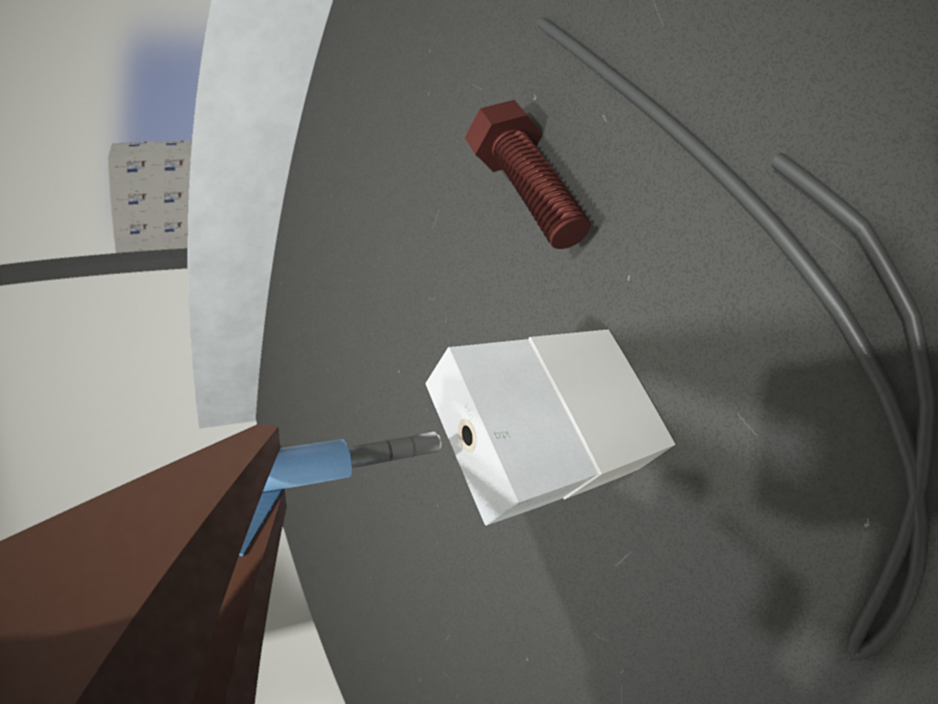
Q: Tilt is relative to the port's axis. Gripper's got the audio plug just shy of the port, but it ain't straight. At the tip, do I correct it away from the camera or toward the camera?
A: Away
